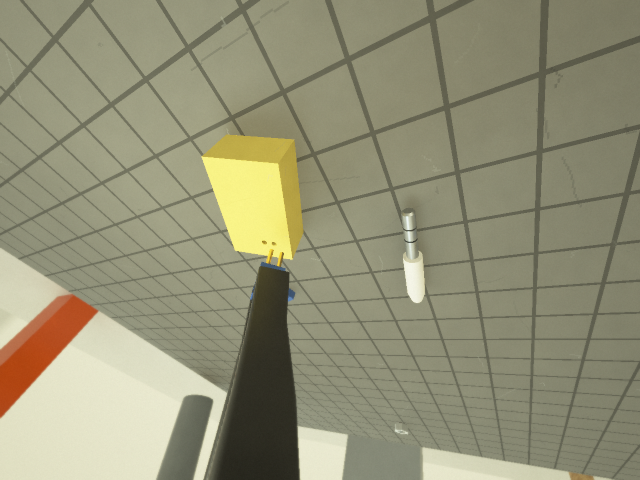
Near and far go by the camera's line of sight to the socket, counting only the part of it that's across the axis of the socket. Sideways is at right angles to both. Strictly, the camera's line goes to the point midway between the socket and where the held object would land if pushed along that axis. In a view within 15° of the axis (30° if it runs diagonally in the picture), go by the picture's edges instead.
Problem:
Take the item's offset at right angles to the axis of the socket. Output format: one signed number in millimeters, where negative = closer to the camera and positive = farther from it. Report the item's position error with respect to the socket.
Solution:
-4.6

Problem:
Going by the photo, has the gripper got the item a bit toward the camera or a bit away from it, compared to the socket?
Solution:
A bit toward the camera, 4.6 mm.

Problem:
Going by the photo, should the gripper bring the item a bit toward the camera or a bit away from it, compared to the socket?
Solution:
A bit away from the camera, 4.6 mm.

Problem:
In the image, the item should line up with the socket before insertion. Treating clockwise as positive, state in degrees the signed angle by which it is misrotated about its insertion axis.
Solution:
+22°

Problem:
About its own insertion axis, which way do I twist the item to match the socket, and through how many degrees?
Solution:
Counterclockwise, through 22 degrees.

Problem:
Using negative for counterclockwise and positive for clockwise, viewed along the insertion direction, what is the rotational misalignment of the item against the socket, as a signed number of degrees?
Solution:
+22°

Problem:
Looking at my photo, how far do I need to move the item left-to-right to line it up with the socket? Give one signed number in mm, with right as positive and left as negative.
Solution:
-5.1 mm

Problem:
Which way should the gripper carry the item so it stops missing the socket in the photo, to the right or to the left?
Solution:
It should carry it to the left.

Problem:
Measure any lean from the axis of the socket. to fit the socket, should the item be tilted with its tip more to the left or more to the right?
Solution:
right
